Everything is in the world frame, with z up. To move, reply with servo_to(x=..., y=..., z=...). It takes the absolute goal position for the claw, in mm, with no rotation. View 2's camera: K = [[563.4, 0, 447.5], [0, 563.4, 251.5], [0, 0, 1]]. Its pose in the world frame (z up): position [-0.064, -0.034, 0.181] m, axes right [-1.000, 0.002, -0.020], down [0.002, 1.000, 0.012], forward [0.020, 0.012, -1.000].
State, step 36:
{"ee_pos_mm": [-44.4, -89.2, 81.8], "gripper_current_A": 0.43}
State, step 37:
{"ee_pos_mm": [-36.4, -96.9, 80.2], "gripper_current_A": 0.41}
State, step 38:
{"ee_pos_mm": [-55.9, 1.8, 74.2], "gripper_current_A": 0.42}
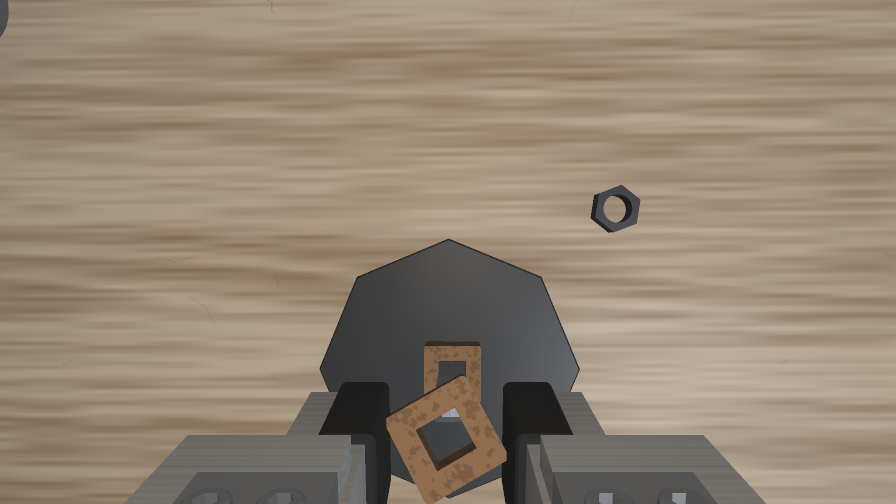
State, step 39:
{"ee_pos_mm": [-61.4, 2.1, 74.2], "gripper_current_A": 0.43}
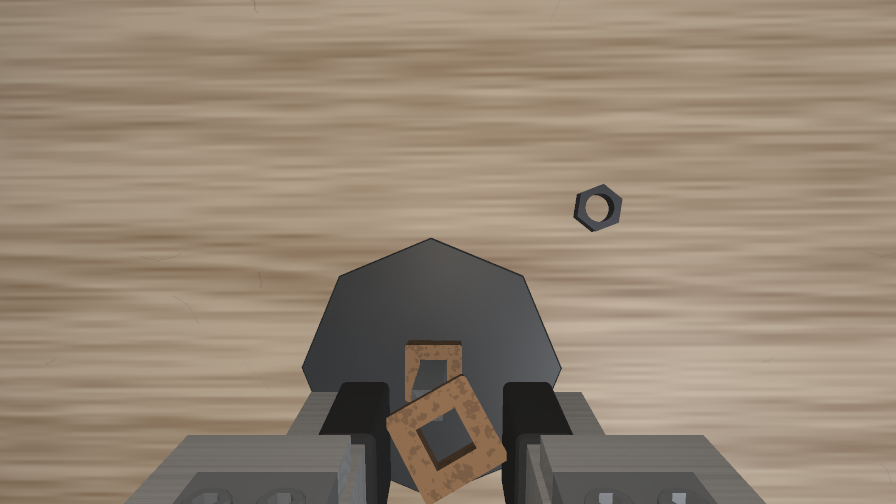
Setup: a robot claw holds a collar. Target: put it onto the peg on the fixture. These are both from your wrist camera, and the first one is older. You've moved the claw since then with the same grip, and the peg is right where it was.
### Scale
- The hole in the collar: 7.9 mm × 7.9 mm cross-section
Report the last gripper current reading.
0.43 A
